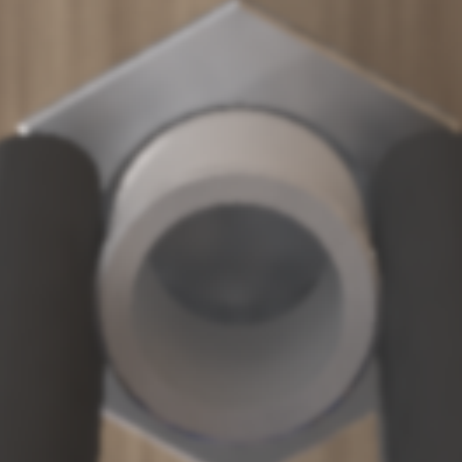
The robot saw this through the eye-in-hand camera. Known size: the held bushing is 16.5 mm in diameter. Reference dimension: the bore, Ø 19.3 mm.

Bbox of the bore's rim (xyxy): [93, 105, 385, 391]
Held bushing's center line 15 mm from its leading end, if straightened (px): (238, 290)
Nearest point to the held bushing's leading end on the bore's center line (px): (239, 250)
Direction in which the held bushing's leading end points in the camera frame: [0.02, -0.13, 0.99]
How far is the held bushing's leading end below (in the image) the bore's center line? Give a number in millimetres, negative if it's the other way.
-1.0
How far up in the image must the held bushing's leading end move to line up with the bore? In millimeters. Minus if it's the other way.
-1.0
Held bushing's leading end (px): (238, 235)
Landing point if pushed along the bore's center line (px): (238, 234)
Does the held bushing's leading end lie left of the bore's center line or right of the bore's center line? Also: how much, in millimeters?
Left, 0.1 mm
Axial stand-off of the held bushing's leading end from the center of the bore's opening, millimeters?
Hard to tell when looking along the axis: probably 0 to 6 mm. A look from the side would settle it.
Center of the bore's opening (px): (239, 249)
